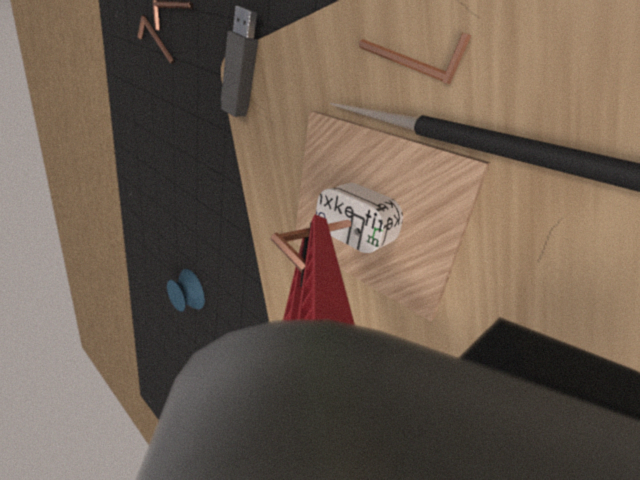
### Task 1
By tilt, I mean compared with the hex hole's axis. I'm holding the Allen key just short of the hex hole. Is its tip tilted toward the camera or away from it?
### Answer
Away from the camera.

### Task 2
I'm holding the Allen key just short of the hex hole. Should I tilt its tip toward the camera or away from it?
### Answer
Toward the camera.

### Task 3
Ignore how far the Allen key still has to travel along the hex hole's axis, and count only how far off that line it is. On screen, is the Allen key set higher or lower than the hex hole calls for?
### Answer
higher

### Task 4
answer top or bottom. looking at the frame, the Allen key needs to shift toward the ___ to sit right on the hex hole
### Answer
bottom

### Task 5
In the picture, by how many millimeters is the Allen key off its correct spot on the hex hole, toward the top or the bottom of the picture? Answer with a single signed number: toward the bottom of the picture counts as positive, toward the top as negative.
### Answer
-4.6 mm

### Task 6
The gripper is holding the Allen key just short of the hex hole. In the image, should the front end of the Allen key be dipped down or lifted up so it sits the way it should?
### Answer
up
